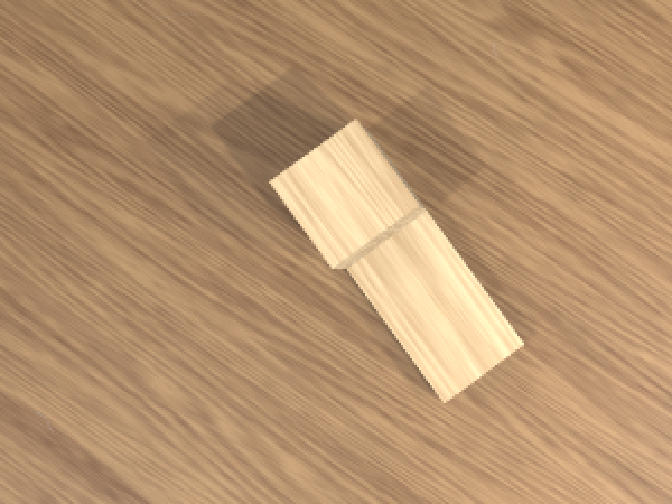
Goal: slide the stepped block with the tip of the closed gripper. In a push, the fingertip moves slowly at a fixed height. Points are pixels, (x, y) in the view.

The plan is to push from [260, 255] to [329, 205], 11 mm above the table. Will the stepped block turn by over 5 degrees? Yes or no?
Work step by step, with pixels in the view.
In the view, it goes mostly right.
The center of mass is at [376, 228].
The push's line passes above the center of mass.
Pushing right, above the center of mass, turns it clockwise.
Answer: Yes
